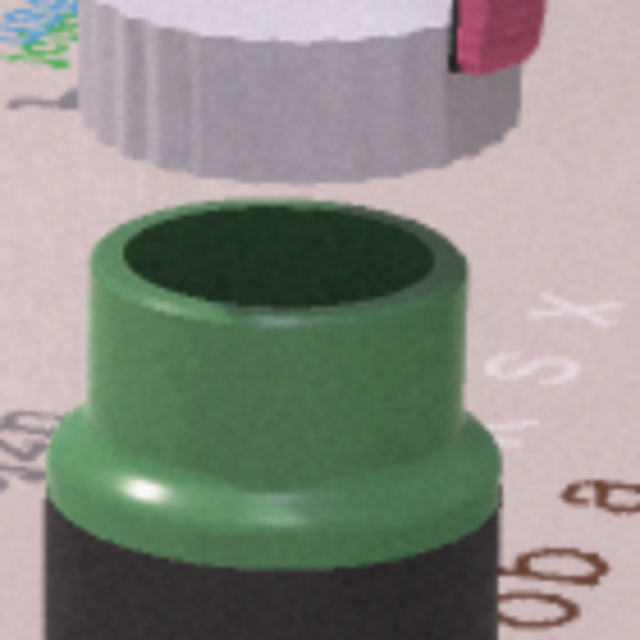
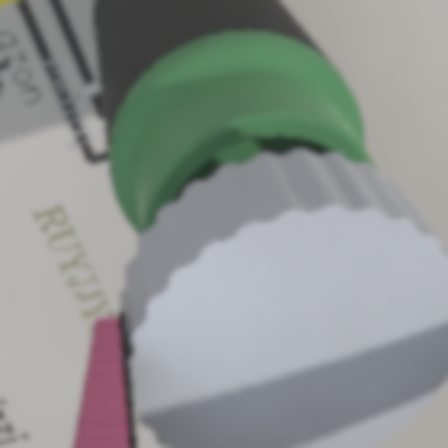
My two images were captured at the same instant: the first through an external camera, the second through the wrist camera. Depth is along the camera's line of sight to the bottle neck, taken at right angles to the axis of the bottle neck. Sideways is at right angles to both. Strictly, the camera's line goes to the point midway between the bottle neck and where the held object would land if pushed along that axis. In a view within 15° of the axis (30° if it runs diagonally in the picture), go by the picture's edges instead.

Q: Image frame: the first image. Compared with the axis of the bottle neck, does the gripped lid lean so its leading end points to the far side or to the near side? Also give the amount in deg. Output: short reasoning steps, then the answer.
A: Leading end at (300, 109)
10 mm back along its center line: (300, 9)
If it were straight, that would be at (302, 8)
The difference has a component of 1.0 px to the near side
At about 3.04 px/mm, that's 1.0 / 3.04 = 0.3 mm
Its rear end leans asin(0.3 / 10) = 2° that way, so its leading end points to the far side
Answer: 2 degrees to the far side
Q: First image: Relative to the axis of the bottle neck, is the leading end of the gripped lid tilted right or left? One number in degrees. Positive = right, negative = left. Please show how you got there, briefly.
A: Leading end at (300, 109)
10 mm back along its center line: (300, 9)
If it were straight, that would be at (302, 8)
The difference has a component of 2.3 px left
At about 10.61 px/mm, that's 2.3 / 10.61 = 0.2 mm
Its rear end leans asin(0.2 / 10) = 1° that way, so its leading end points right
Answer: 1
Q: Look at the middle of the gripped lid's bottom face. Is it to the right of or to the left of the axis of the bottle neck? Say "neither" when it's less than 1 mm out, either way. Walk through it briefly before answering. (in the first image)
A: Leading end at (300, 109), bottle neck at (279, 255)
Gap along the axis ≈ 14.7 mm
Pushed straight on, it lands at (296, 256)
Its miss has a component of 17.7 px right
Scale that way ≈ 10.48 px/mm
Offset = 17.7 / 10.48 = 1.7 mm
Answer: Right
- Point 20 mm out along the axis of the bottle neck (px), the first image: (283, 55)
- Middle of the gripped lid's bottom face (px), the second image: (279, 293)
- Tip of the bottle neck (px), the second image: (267, 226)
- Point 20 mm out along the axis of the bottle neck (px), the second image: (299, 312)
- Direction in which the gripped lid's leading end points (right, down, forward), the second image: [0.01, -0.39, 0.92]
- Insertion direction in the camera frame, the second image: [0.01, -0.42, 0.91]
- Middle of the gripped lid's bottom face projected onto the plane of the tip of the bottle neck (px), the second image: (257, 233)
